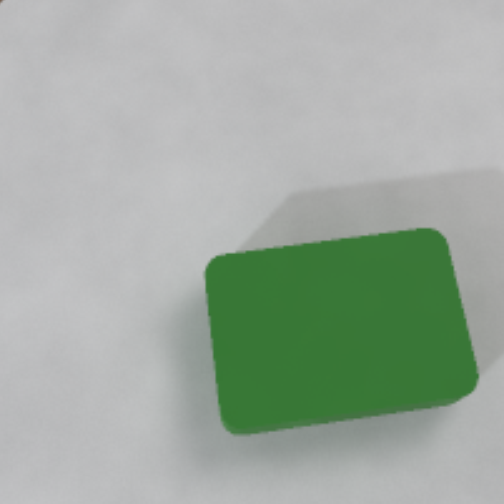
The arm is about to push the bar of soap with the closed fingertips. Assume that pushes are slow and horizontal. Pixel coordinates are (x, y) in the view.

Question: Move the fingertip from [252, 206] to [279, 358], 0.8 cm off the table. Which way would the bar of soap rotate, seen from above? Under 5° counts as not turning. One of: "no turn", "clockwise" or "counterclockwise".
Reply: counterclockwise
